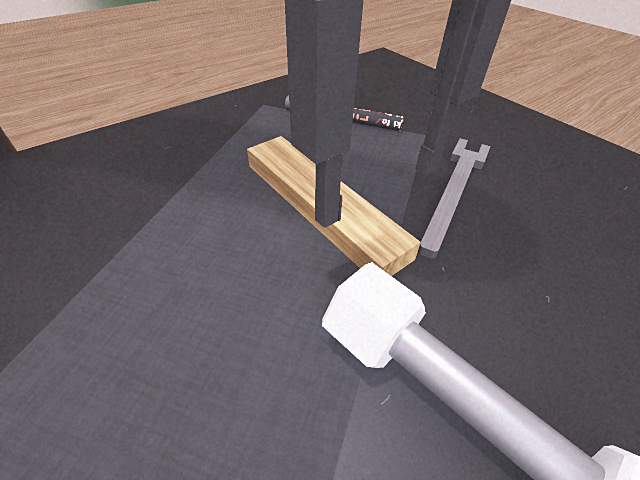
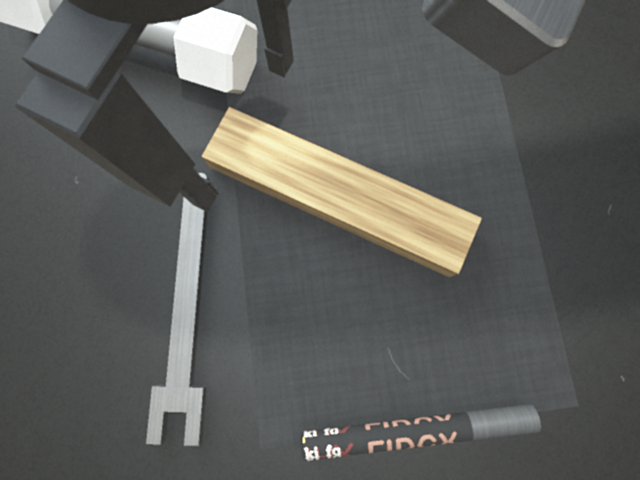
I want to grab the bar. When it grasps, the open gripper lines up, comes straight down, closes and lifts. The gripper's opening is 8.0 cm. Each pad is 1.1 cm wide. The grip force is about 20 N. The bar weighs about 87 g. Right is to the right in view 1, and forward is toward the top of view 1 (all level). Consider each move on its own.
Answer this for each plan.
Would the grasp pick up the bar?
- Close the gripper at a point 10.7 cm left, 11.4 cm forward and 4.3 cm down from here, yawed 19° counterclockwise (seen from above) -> No
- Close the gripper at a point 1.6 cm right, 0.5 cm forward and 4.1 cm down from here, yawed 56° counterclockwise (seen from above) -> No
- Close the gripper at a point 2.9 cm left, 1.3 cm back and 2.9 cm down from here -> No
